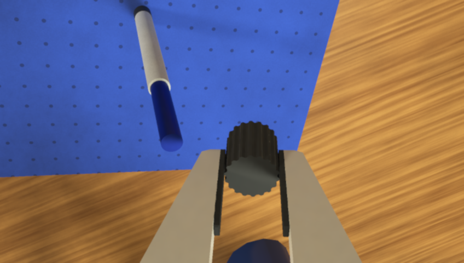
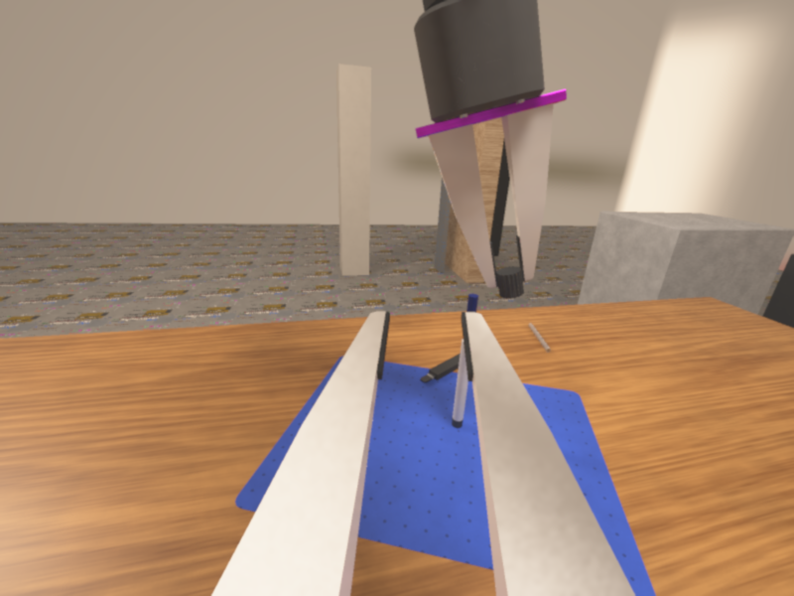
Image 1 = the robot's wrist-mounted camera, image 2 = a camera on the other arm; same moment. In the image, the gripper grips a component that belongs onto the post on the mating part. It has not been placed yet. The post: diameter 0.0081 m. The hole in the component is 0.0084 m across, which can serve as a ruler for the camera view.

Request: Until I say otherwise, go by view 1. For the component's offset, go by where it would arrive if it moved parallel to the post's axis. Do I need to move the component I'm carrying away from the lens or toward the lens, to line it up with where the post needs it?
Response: I need to move it toward the lens.
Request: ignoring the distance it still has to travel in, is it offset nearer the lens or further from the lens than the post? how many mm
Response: further from the lens, 8.4 mm
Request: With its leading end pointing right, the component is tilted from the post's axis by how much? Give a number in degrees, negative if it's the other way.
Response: 16
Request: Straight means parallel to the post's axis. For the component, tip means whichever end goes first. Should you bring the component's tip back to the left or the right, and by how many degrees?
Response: The left, 16°
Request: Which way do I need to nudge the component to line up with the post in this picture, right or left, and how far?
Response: Left, 27.8 mm
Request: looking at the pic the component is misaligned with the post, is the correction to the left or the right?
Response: to the left
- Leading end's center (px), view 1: (252, 141)
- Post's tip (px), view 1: (172, 142)
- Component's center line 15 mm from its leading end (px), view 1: (251, 168)
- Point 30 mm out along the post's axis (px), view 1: (185, 199)
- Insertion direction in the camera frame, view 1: [-0.24, -0.57, 0.79]
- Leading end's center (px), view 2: (511, 293)
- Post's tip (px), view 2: (473, 295)
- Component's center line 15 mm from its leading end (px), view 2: (509, 276)
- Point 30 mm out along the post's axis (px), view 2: (478, 258)
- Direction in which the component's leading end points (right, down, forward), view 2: [0.23, 0.90, 0.36]
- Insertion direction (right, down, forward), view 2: [-0.05, 0.93, 0.37]
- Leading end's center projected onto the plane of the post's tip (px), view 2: (510, 298)
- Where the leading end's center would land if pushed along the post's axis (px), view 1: (249, 134)
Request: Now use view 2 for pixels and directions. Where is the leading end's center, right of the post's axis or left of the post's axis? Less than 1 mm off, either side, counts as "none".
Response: Right
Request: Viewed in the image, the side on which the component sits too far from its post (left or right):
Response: Right
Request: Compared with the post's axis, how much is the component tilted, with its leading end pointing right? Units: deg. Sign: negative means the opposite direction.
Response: 16
